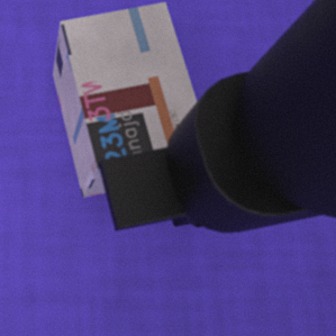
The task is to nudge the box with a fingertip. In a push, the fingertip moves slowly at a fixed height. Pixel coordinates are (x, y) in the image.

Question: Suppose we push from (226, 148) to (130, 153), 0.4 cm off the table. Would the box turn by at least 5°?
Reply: Yes
